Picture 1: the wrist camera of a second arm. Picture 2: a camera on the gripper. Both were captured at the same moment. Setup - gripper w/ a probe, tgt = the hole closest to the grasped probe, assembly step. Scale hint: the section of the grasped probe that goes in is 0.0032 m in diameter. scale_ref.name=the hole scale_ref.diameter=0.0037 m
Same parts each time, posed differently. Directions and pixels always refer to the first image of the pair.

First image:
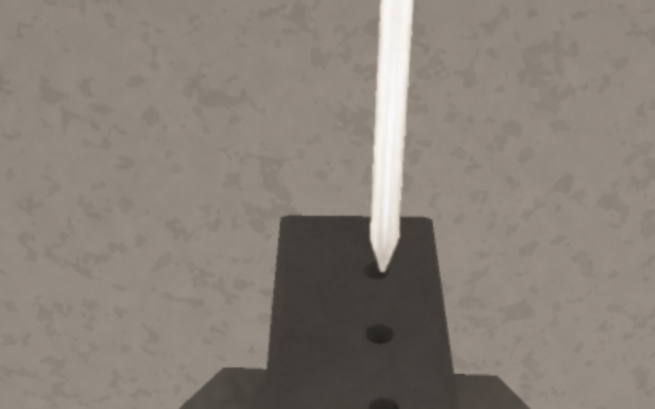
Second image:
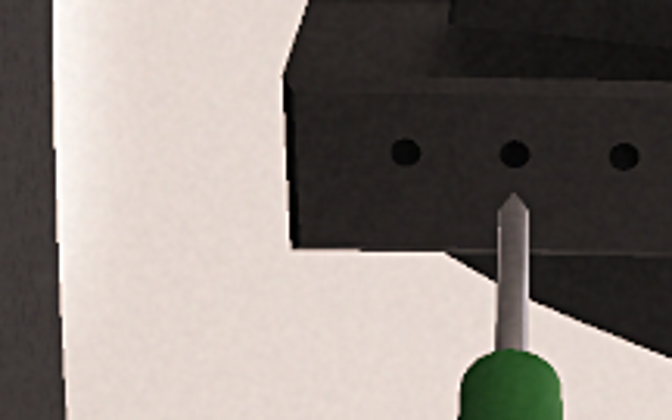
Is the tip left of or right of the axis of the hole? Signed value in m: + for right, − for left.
0.0000
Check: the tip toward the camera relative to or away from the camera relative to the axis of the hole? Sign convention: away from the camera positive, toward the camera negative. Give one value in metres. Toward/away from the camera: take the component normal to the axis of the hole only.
0.0000
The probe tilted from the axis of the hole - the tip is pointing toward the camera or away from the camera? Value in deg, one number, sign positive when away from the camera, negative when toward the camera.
0.0

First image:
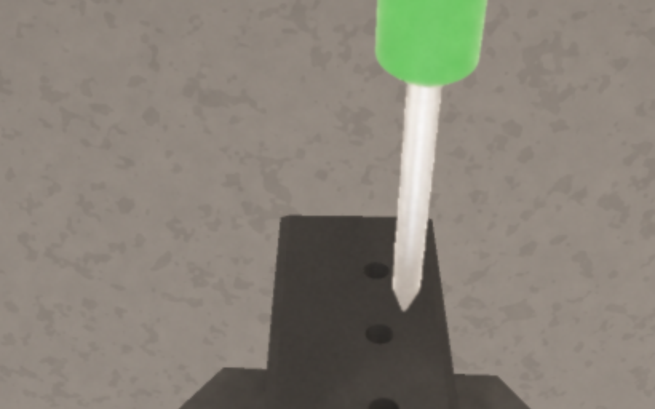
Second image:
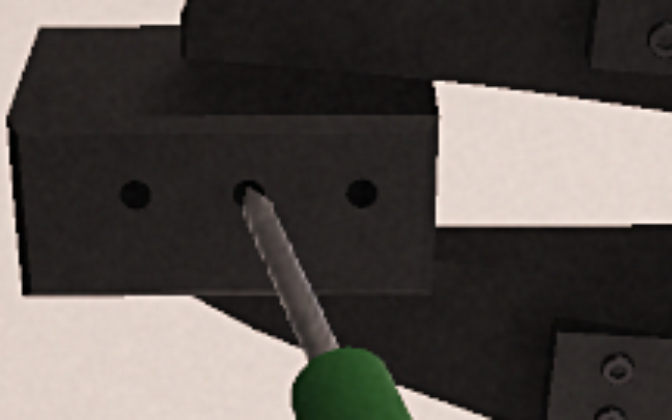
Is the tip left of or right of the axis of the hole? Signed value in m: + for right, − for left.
0.0029
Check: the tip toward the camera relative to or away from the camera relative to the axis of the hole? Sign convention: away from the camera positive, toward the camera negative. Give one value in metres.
0.0002
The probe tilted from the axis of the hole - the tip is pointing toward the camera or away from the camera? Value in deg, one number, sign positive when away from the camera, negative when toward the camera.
13.3

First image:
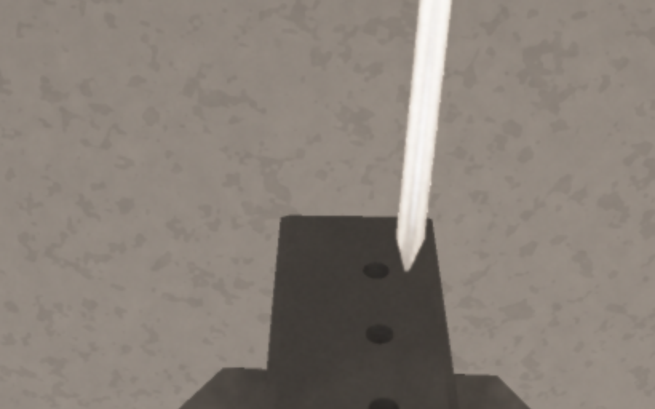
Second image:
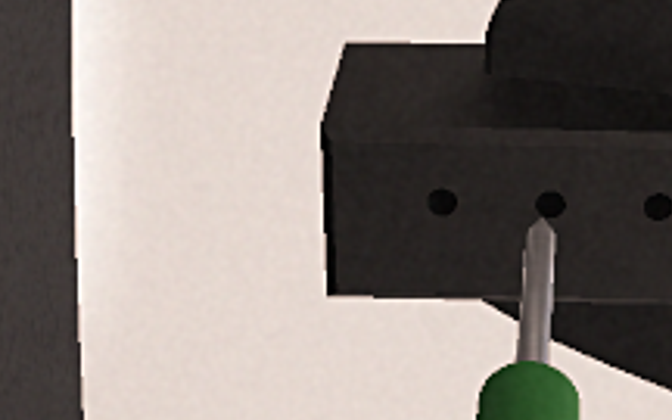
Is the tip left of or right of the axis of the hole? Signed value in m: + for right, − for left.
0.0029
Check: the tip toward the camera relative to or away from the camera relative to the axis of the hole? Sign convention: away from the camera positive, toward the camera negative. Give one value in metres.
0.0013
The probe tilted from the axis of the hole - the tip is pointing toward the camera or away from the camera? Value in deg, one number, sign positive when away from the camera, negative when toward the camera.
-1.8

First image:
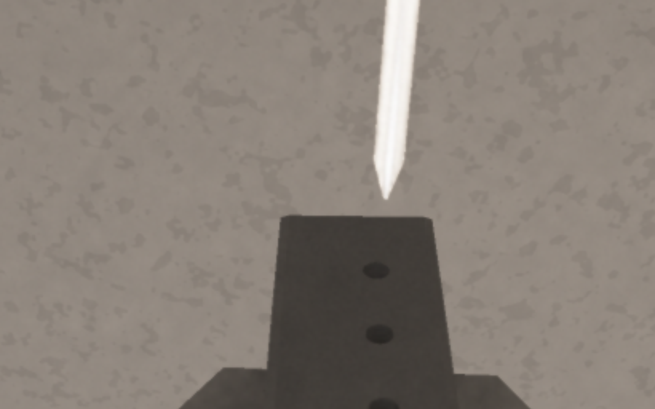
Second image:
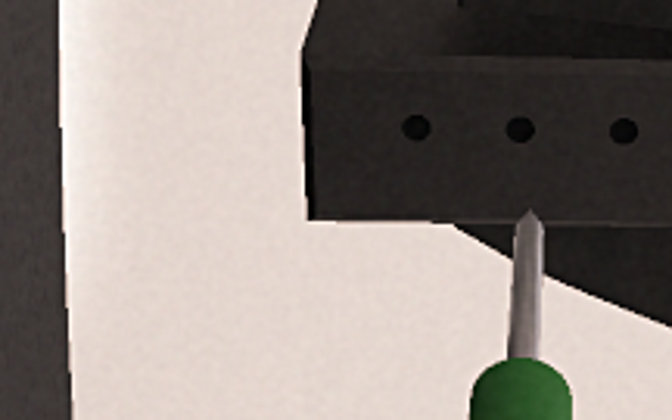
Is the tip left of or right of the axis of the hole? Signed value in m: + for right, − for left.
-0.0001
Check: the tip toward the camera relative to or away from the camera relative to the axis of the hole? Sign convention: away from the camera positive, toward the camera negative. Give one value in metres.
-0.0012
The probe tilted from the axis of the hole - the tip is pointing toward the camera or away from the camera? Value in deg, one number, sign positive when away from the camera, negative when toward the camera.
-1.3

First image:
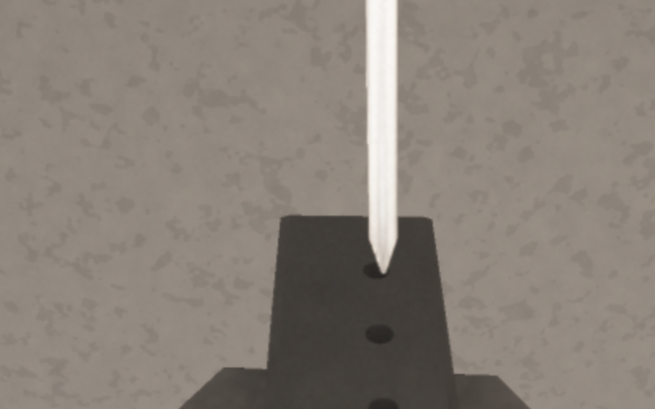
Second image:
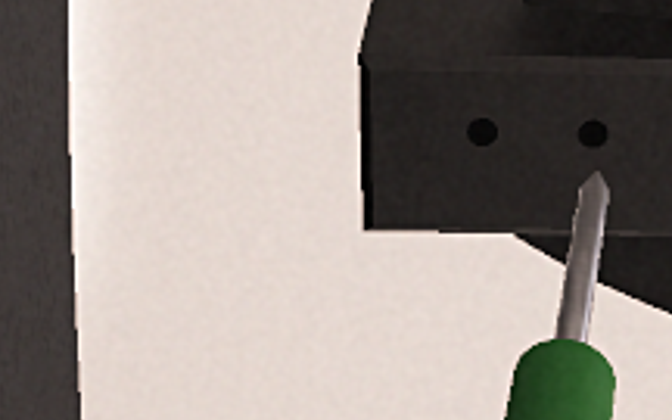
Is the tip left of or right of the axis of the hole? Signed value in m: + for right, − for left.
0.0001
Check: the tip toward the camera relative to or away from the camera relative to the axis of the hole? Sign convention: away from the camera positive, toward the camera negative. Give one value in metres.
-0.0001
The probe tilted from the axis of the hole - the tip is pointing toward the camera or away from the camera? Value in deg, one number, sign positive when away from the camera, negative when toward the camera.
-6.0
